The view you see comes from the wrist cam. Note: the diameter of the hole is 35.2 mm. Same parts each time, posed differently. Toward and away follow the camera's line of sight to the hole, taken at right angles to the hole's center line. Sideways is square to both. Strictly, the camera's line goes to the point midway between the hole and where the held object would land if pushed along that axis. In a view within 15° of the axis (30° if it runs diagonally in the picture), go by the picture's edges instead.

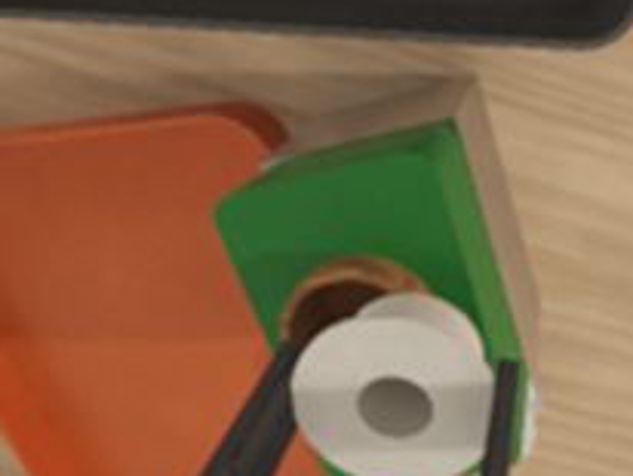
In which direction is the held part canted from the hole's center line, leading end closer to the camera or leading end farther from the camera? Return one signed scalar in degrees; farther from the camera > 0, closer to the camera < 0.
-2

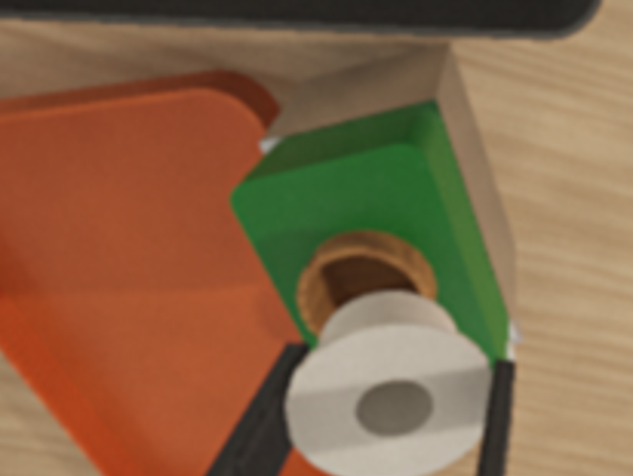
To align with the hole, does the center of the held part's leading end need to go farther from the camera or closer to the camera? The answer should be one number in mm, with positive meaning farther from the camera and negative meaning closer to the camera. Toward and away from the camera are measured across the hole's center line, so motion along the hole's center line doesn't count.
+13.1

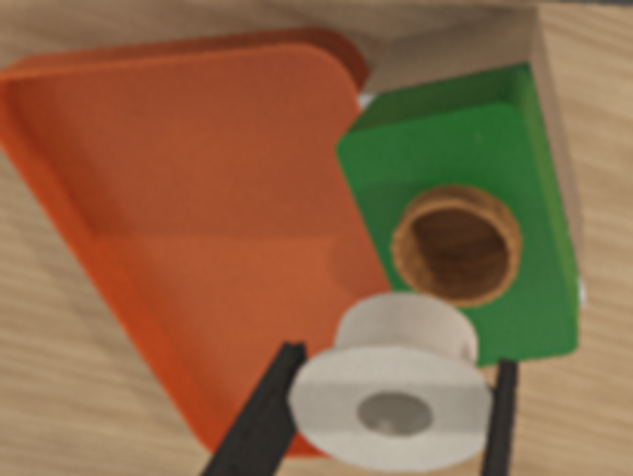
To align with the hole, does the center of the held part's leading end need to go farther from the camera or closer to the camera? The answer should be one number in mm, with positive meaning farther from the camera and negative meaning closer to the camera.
+3.2
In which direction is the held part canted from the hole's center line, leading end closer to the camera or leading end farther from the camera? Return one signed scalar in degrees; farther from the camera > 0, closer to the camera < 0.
-6

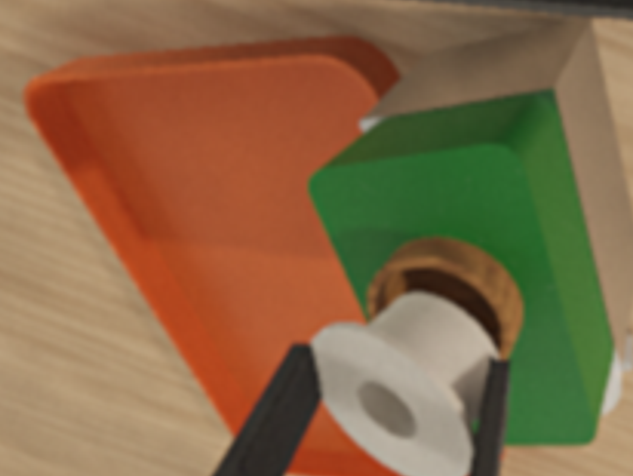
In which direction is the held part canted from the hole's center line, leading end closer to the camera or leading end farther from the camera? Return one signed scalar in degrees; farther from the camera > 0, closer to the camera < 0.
-10
